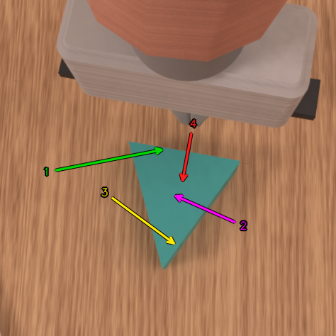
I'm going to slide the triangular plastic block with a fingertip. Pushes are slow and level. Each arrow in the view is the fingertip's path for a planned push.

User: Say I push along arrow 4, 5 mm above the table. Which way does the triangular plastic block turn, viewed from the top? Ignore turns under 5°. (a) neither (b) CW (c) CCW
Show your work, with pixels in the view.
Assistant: The push goes from (191, 133) to (182, 180).
In the view, it goes mostly down.
The center of mass is at (178, 193).
The push's line passes through the center of mass.
Pushing down, through the center of mass, slides it with almost no turn.
Answer: a
